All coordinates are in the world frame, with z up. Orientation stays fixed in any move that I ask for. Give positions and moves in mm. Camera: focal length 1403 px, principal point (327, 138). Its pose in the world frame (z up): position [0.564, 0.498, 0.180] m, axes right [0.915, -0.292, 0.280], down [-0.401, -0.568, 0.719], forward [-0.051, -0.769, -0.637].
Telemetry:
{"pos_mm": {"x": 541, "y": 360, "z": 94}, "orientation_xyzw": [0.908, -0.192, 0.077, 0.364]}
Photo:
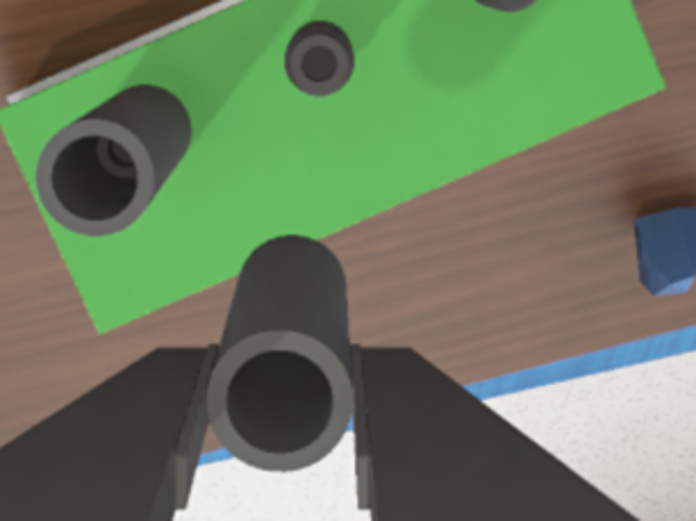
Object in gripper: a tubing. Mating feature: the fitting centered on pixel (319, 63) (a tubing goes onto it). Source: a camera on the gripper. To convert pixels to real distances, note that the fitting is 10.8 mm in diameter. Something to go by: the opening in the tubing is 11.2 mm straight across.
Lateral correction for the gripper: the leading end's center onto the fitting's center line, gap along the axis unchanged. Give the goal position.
{"x": 557, "y": 379, "z": 76}

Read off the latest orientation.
[0.908, -0.192, 0.077, 0.364]
